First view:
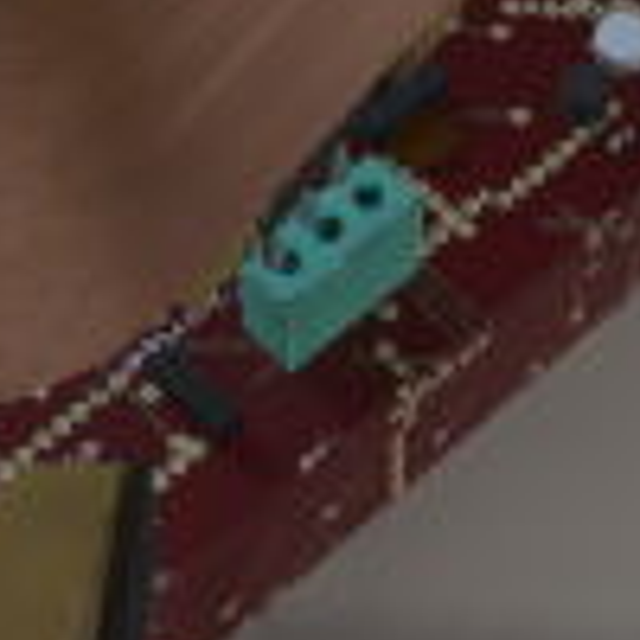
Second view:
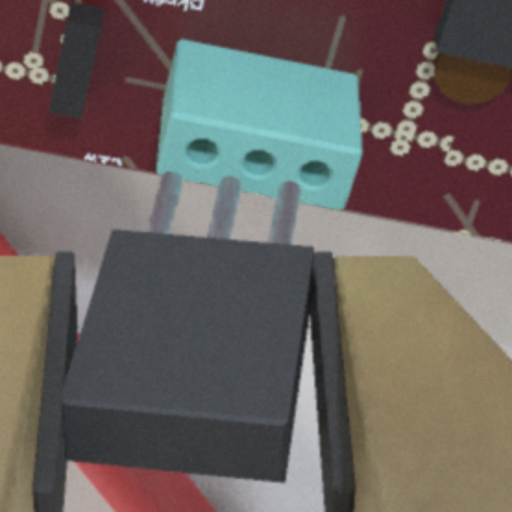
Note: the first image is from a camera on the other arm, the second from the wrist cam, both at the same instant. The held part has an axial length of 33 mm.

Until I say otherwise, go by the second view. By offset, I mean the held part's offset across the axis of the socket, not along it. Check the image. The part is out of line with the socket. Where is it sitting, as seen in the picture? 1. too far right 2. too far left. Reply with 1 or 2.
2
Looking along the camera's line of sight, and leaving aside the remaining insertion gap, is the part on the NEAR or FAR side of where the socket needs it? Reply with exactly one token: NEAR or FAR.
NEAR
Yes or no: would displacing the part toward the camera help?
No
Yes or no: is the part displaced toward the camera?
Yes
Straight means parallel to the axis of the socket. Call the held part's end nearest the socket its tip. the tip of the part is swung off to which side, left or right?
right
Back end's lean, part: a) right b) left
b
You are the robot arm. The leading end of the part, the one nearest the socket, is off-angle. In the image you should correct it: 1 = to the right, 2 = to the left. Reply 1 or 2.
2
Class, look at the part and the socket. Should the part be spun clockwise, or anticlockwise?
clockwise
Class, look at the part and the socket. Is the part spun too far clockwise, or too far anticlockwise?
anticlockwise
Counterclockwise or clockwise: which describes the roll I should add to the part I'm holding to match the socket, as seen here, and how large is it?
Clockwise, 12°.
